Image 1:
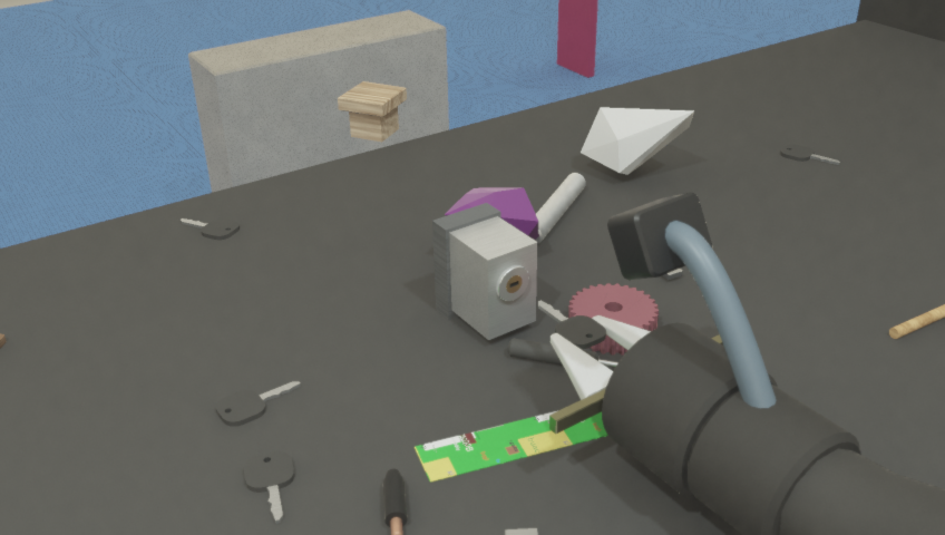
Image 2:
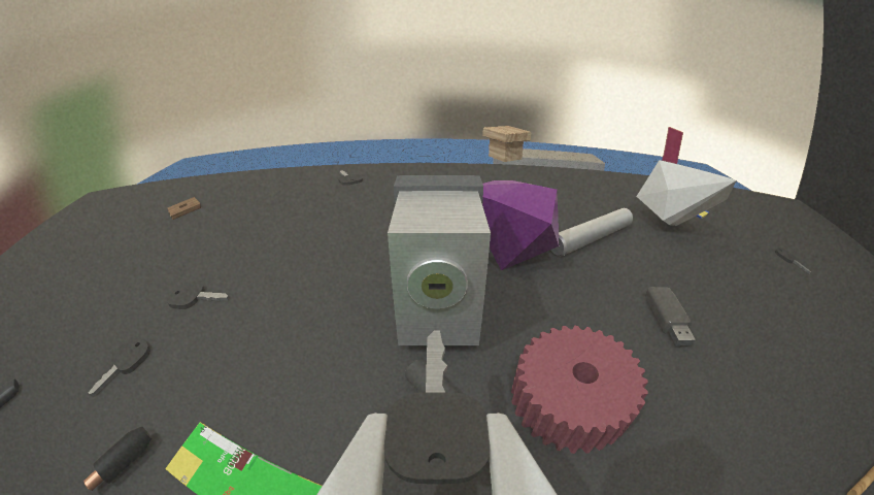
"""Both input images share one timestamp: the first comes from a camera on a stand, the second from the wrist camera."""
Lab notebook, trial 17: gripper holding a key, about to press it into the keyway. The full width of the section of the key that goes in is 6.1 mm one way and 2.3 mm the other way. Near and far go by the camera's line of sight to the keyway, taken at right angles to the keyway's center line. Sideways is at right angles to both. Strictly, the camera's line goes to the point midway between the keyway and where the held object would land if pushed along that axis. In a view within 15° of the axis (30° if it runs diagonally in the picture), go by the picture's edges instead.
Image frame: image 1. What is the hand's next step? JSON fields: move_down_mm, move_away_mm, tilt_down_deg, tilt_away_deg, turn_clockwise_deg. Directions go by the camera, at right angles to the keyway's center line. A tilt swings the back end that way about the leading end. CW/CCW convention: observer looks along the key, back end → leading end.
{"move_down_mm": 0.0, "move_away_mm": 0.1, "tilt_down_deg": 0, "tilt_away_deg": 0, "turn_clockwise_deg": 0}
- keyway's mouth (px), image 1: (514,284)
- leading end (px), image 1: (539,302)
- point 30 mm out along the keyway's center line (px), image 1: (544,306)
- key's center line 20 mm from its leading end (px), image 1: (561,318)
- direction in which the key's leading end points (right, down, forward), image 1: [-0.56, -0.41, 0.72]
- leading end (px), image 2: (437,333)
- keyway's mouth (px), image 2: (437,286)
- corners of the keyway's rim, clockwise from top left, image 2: (428,283), (445,283), (445,289), (428,289)
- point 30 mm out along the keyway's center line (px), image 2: (437,344)
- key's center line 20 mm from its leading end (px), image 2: (437,382)
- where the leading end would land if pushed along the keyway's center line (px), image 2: (437,286)
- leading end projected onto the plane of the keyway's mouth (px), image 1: (514,284)
